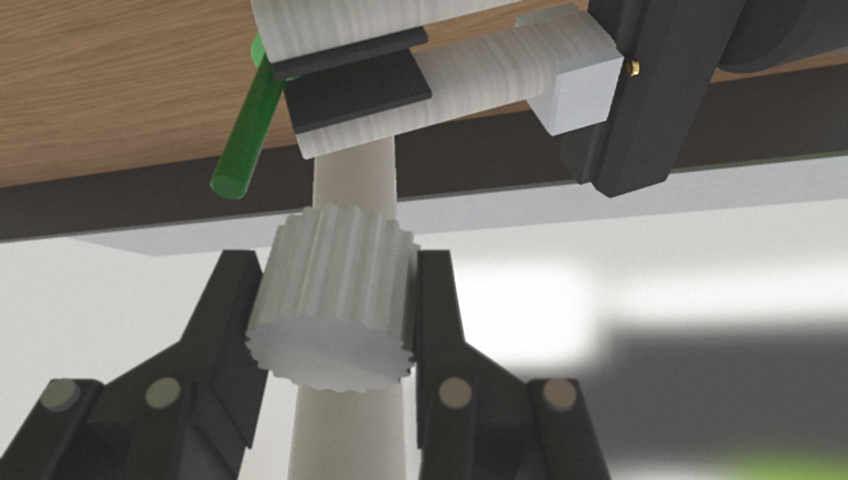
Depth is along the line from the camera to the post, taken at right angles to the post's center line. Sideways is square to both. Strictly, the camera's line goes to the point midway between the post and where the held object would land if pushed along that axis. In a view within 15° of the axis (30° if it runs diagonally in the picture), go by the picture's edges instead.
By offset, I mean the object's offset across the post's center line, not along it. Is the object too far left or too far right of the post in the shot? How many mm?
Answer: Right, 26.7 mm

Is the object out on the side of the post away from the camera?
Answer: Yes

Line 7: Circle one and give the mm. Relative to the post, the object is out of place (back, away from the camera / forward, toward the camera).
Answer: Back, away from the camera, 3.1 mm

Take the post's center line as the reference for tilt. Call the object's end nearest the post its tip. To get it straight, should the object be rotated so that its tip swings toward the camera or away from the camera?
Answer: Toward the camera

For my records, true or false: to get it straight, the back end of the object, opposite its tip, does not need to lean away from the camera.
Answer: False

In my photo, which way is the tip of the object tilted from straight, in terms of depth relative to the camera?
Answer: Away from the camera
